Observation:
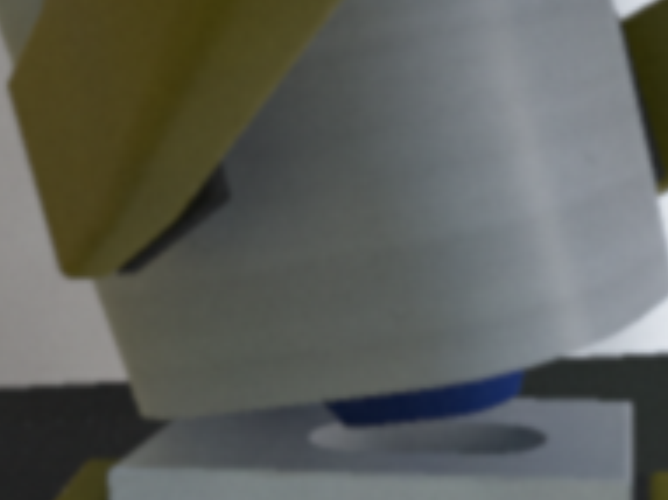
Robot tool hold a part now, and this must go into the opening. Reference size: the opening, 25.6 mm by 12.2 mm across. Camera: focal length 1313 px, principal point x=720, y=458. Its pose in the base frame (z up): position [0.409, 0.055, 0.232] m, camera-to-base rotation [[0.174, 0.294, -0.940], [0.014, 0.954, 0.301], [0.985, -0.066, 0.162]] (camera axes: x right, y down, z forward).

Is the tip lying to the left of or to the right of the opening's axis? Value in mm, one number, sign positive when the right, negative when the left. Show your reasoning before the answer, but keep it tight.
Tip at x=430, y=407, opening at x=429, y=436
Gap along the axis ≈ 2.7 mm
Pushed straight in, it lands at x=430, y=431
Its miss has a component of 0.8 px to the right
Scale that way ≈ 9.28 px/mm
Offset = 0.8 / 9.28 = 0.1 mm
Answer: 0.1
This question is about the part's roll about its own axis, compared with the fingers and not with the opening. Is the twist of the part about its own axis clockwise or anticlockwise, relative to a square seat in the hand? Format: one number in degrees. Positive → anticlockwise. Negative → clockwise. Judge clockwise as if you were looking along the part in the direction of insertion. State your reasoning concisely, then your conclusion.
Across its tip, its midline runs from x=351, y=416 to x=512, y=397
Square in the fingers, that would run from x=376, y=404 to x=489, y=411
So it's rolled about 22° anticlockwise
Answer: 22
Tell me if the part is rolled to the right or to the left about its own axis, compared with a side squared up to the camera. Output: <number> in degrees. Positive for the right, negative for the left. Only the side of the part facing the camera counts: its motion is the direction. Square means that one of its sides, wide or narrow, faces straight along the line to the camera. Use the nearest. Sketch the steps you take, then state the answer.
Across its tip, its midline runs from x=351, y=416 to x=512, y=397
Square to the camera, that would run from x=335, y=433 to x=522, y=382
So it's rolled about 34° to the left
Answer: -34
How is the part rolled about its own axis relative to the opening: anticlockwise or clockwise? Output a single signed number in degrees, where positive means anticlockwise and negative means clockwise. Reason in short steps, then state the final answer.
Across its tip, its midline runs from x=351, y=416 to x=512, y=397
Matched to the opening, that would run from x=337, y=428 to x=522, y=386
So it's rolled about 22° clockwise
Answer: -22
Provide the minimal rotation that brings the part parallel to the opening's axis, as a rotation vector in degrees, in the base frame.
[-15, 0, 1]
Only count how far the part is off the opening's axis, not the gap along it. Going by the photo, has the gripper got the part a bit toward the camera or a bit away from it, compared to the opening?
A bit away from the camera, 2.2 mm.
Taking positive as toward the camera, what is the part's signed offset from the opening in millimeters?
-2.2 mm
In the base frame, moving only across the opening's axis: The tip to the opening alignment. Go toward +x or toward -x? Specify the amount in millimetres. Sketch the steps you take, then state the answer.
Move to the right ≈ -0.1 mm, along [-0.04, 0.06, 1.00]
Move away from the viewer ≈ -2.2 mm, along [-1.00, 0.00, -0.04]
x: -0.1 × -0.04 + -2.2 × -1.0 = 2.2 mm
Answer: +x, 2.2 mm
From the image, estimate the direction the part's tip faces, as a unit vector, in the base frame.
[0.01, 0.98, 0.19]
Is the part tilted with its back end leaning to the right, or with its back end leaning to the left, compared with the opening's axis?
left
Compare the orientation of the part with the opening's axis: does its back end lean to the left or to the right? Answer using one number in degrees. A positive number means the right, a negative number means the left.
-15
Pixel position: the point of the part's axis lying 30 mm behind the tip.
x=349, y=135
